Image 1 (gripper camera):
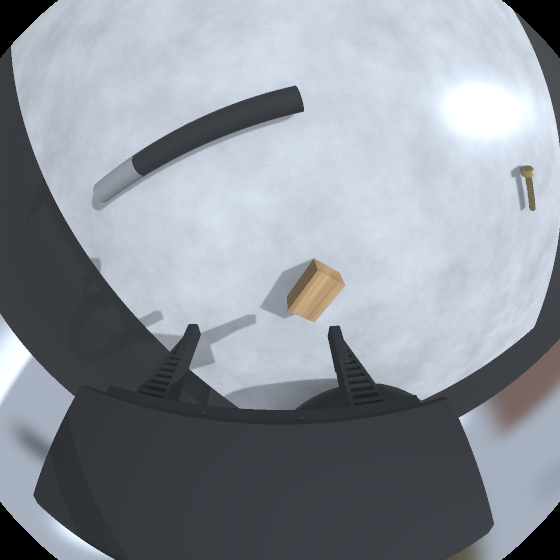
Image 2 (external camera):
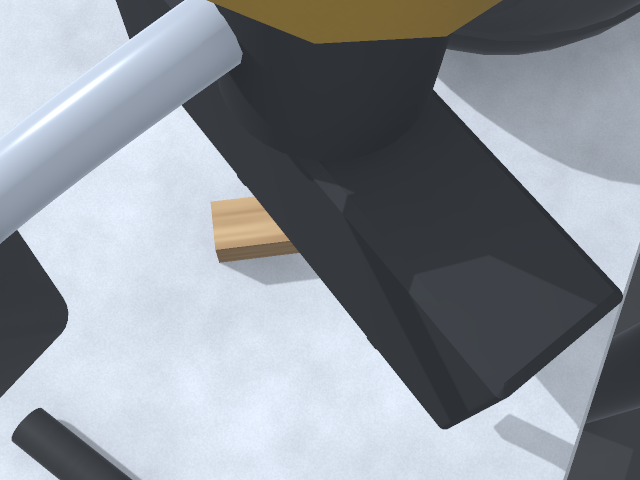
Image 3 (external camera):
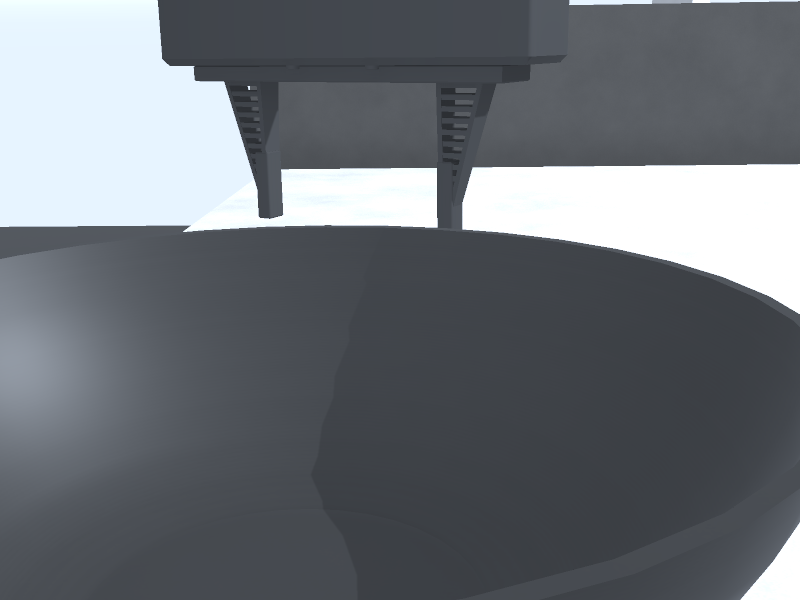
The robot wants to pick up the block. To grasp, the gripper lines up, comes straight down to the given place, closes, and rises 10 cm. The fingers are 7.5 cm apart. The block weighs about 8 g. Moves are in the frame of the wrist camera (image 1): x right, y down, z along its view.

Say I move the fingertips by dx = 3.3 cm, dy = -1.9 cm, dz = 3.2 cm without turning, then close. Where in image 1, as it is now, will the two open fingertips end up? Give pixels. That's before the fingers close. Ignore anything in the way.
[259, 294] and [362, 294]

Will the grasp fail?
No

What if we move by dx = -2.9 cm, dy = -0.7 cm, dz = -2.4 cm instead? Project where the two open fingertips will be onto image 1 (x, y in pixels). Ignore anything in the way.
[136, 321] and [277, 328]

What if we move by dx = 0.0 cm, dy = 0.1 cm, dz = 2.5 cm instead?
[212, 323] and [320, 324]

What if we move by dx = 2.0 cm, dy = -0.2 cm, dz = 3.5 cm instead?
[242, 317] and [344, 316]

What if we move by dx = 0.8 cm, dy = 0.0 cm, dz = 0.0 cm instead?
[212, 330] and [341, 330]
